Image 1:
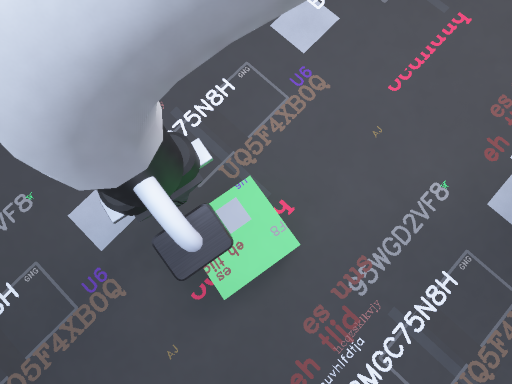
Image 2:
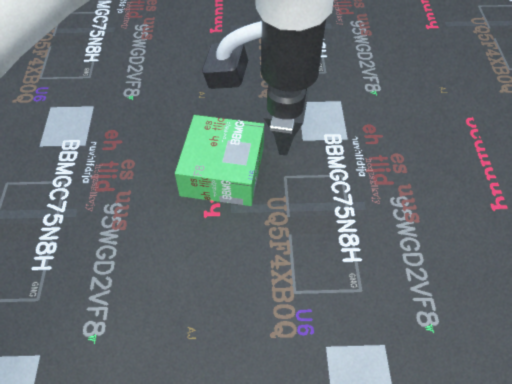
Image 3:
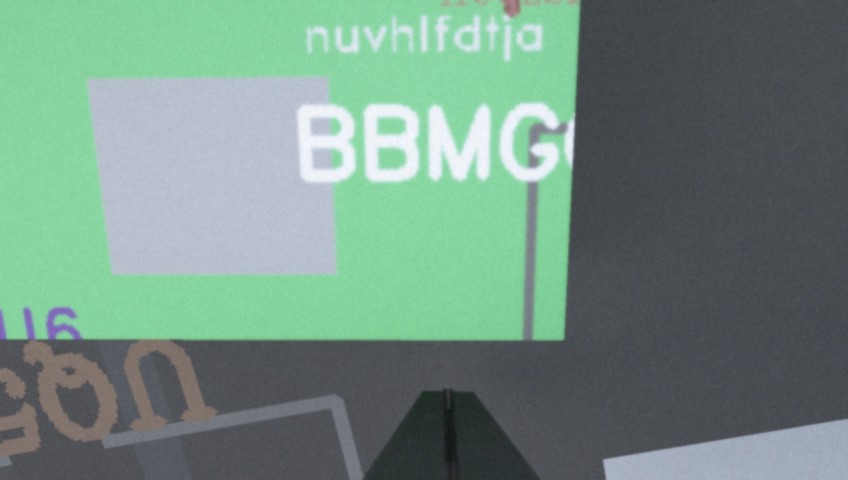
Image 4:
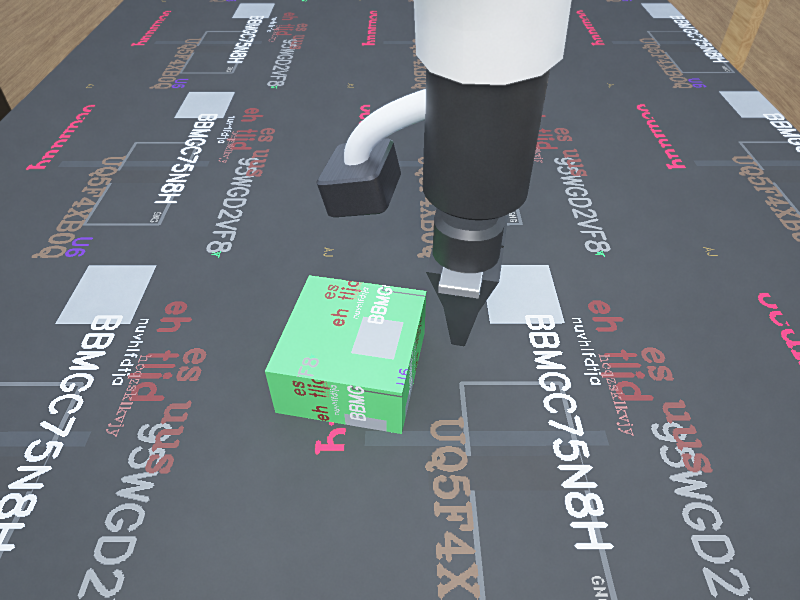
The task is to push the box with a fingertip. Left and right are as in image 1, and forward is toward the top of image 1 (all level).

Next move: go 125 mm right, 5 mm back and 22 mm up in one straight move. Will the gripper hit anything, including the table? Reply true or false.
true
